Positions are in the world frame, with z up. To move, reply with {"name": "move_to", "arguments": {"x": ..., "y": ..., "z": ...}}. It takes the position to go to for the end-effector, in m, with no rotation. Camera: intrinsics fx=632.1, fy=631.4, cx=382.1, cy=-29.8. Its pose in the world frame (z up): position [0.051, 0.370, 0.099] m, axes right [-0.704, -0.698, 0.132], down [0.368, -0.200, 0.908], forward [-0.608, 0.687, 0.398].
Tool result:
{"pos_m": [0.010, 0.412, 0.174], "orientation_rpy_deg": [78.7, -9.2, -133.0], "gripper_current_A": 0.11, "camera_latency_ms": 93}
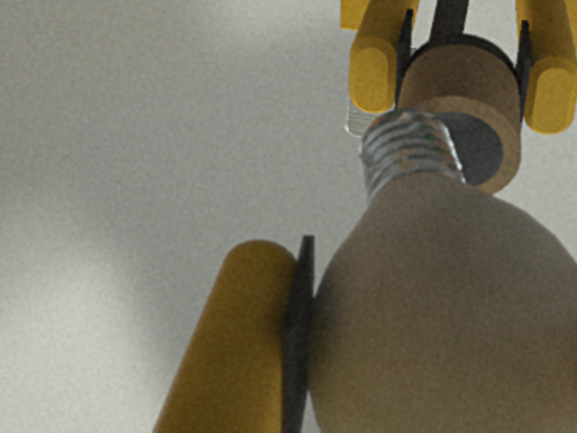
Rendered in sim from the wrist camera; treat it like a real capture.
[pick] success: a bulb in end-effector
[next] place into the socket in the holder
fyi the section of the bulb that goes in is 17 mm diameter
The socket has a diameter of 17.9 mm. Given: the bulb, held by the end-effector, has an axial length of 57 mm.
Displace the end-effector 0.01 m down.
{"name": "move_to", "arguments": {"x": 0.010, "y": 0.412, "z": 0.164}}

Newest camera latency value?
93 ms
